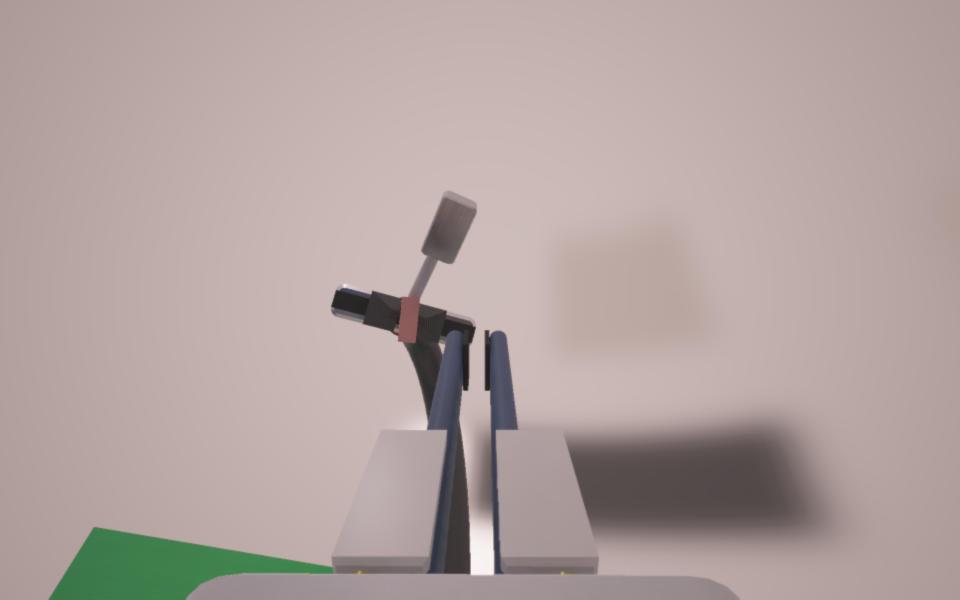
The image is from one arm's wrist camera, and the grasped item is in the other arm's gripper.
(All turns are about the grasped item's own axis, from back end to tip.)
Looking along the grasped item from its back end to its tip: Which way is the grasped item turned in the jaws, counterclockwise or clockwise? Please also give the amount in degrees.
10° clockwise
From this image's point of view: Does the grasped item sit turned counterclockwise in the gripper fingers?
yes
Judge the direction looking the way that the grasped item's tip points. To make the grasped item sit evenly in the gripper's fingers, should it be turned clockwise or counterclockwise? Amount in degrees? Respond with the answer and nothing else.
10° counterclockwise
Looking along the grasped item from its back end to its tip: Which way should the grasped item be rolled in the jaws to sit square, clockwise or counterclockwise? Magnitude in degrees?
10° counterclockwise
